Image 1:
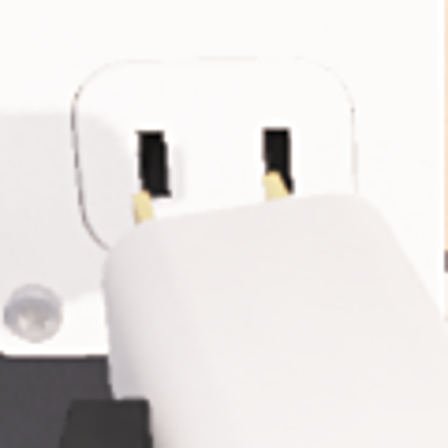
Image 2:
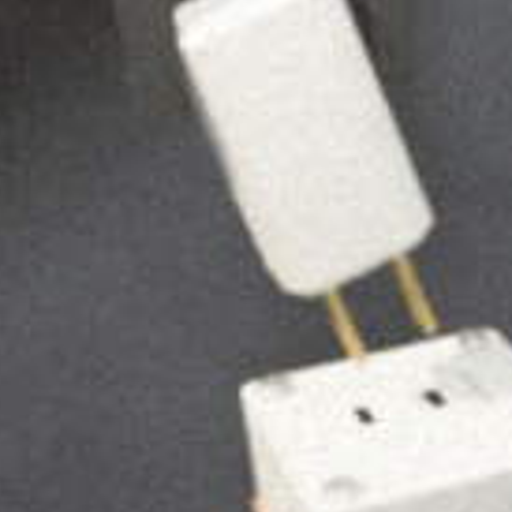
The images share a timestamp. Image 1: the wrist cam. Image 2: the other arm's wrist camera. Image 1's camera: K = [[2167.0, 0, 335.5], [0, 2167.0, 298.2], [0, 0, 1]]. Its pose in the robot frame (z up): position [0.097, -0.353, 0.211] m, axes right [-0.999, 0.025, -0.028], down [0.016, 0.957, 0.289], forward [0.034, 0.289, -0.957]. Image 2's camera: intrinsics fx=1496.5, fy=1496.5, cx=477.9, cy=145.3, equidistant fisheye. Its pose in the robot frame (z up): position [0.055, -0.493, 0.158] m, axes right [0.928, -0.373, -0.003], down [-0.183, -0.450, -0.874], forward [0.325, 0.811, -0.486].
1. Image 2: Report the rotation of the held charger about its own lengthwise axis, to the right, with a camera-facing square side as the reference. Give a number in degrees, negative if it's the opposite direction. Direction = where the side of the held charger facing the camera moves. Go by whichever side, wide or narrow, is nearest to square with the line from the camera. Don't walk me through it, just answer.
8

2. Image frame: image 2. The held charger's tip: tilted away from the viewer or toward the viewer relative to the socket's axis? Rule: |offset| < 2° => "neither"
Away

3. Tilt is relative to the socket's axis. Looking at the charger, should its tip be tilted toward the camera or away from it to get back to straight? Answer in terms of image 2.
toward

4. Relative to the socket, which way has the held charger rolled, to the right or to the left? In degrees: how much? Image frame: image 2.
0°

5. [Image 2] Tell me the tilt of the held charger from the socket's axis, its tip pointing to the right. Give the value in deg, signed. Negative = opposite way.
15

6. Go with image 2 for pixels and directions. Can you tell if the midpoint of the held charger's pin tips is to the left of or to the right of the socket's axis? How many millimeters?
0.3 mm right
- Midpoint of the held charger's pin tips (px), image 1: [205, 210]
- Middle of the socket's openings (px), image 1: [215, 162]
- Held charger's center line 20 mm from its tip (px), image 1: [250, 311]
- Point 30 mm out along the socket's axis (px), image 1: [192, 311]
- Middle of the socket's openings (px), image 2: [399, 407]
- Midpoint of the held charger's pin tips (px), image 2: [393, 344]
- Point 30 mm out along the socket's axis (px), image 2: [380, 243]
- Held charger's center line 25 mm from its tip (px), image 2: [337, 216]
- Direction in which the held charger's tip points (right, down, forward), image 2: [0.34, 0.87, 0.36]
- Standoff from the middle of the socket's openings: 12.3 mm
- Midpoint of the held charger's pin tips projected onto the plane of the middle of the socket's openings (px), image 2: [401, 409]
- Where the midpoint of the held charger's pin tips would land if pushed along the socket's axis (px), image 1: [214, 154]
